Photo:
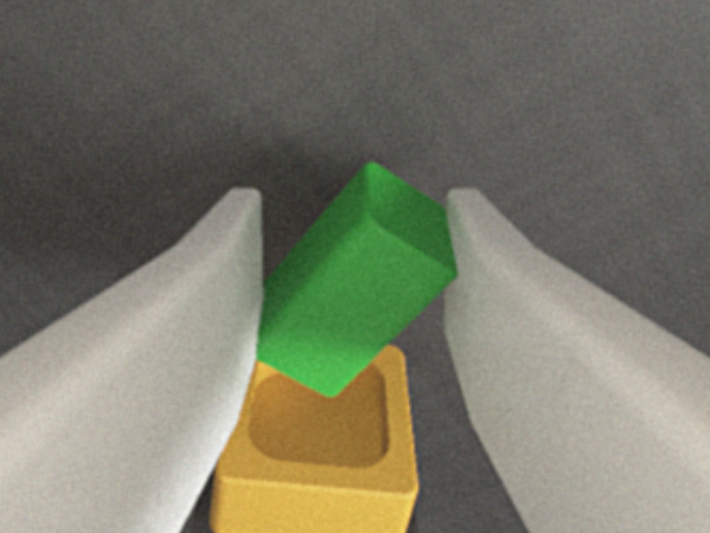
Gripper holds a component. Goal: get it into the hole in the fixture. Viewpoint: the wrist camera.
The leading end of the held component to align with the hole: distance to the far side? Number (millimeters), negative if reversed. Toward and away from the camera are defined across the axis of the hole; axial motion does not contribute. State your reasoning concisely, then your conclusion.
Tip at [296, 338], hole at [320, 403]
Gap along the axis ≈ 12.0 mm
Pushed straight in, it lands at [287, 396]
Its miss has a component of 0.3 px to the far side
Scale that way ≈ 5.24 px/mm
Offset = 0.3 / 5.24 = 0.1 mm
Answer: -0.1
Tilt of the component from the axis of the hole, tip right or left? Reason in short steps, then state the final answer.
Tip at [296, 338]
20 mm back along its center line: [377, 252]
If it were straight, that would be at [314, 228]
The difference has a component of 65.9 px right
At about 7.33 px/mm, that's 65.9 / 7.33 = 9.0 mm
Its back end leans asin(9.0 / 20) = 27° that way, so its tip points left
Answer: Left
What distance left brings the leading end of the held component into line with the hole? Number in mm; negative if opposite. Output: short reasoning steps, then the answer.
Tip at [296, 338], hole at [320, 403]
Gap along the axis ≈ 12.0 mm
Pushed straight in, it lands at [287, 396]
Its miss has a component of 34.2 px left
Scale that way ≈ 6.42 px/mm
Offset = 34.2 / 6.42 = 5.3 mm
Answer: -5.3
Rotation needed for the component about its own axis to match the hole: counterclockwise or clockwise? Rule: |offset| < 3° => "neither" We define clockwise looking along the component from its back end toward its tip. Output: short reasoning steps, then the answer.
Across its tip, its midline runs from [254, 316] to [336, 360]
Matched to the hole, that would run from [254, 317] to [336, 359]
So it's rolled about 1° clockwise
Answer: neither
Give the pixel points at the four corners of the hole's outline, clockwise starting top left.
[260, 345], [383, 358], [392, 471], [243, 457]
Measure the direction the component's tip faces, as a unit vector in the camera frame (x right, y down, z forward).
[-0.59, 0.72, 0.37]
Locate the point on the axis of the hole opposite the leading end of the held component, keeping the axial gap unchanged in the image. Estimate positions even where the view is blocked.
[331, 345]
